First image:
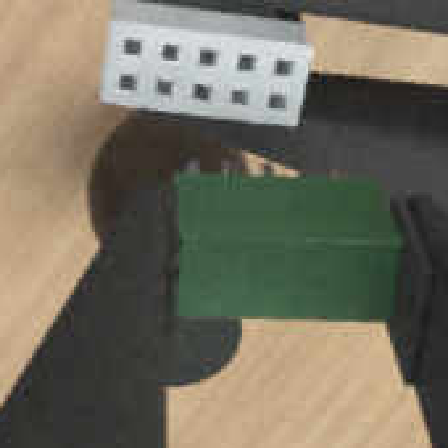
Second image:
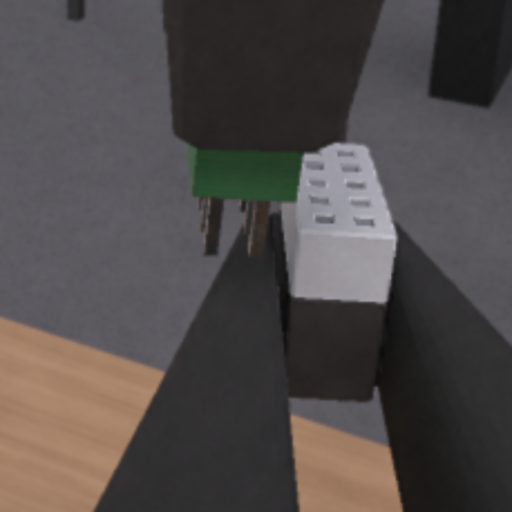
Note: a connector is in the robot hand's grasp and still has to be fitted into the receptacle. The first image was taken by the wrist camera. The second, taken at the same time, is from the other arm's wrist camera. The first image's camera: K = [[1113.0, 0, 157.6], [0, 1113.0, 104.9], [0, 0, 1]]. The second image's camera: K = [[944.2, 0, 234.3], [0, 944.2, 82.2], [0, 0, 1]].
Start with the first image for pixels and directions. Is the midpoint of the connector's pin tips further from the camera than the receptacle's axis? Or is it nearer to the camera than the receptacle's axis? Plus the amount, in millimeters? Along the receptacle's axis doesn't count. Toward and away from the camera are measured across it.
Further, 17.3 mm
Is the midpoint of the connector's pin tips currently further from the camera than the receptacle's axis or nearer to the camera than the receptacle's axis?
Further
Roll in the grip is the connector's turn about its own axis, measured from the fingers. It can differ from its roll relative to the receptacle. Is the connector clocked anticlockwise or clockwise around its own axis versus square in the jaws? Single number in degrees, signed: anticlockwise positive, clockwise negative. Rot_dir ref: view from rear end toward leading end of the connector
0
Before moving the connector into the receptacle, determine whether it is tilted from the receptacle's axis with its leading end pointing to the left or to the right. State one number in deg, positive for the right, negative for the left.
-2
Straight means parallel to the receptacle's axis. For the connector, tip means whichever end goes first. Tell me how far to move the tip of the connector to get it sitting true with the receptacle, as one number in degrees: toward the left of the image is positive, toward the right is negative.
-2°
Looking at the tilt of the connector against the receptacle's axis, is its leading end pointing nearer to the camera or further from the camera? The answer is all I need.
Further
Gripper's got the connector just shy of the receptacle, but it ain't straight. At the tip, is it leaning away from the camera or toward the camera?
Away
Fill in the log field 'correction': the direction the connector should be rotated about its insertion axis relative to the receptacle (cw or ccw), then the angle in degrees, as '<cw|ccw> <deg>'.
cw 5
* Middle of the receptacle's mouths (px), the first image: [205, 76]
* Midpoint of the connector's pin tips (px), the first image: [264, 184]
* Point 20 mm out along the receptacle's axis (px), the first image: [210, 141]
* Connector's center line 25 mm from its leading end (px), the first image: [287, 278]
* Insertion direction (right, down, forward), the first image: [0.01, -0.41, 0.91]
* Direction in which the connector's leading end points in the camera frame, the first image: [-0.02, -0.38, 0.93]
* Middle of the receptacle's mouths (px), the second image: [336, 182]
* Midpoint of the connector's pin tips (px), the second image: [224, 208]
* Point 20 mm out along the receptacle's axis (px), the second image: [354, 39]
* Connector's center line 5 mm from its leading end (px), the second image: [229, 171]
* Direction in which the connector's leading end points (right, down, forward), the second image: [-0.11, 0.93, 0.36]
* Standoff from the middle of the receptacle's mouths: 0.7 mm
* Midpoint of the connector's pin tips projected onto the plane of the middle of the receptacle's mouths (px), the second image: [224, 213]
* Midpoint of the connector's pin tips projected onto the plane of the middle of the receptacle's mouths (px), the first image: [264, 182]
